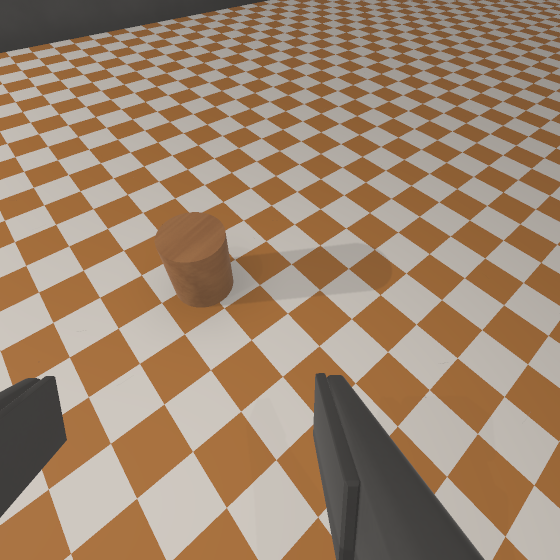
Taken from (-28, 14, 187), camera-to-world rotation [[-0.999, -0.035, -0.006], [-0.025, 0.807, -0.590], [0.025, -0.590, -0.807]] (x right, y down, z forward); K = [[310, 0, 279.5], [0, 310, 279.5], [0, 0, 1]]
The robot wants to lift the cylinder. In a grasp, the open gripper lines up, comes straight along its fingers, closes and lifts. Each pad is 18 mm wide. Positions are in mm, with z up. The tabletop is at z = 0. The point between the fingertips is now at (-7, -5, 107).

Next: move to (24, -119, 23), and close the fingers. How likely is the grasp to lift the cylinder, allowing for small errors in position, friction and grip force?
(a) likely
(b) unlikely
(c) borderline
a

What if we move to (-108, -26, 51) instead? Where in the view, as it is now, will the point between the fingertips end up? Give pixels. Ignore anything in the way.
(460, 399)

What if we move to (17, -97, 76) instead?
(191, 228)

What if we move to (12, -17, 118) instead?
(107, 342)

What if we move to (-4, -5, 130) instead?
(147, 377)

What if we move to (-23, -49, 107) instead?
(265, 268)

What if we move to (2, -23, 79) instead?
(191, 374)

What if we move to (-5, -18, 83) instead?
(206, 385)
